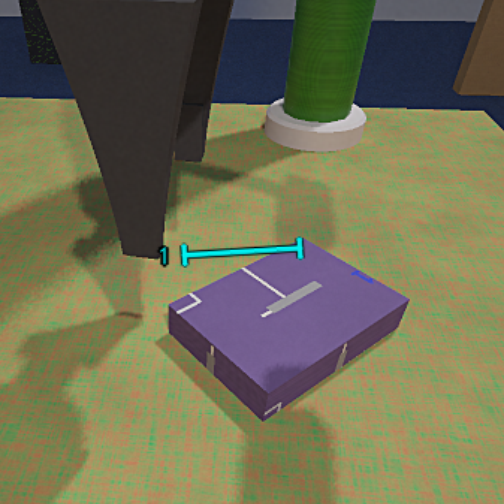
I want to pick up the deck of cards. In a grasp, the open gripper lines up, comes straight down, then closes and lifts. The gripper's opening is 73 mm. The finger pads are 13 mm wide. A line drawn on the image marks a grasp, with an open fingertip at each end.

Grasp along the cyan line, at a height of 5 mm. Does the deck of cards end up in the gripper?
No.
